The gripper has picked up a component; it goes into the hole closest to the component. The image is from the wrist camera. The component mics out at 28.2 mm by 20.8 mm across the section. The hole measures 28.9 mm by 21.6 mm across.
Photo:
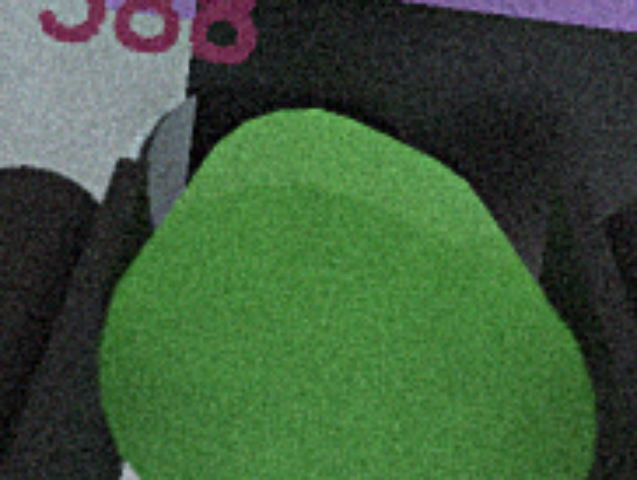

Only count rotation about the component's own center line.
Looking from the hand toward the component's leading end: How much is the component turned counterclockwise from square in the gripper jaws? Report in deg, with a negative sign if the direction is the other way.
-24
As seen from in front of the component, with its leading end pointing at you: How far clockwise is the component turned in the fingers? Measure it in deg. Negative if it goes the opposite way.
-24
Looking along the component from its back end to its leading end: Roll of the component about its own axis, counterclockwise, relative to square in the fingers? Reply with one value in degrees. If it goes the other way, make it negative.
-24
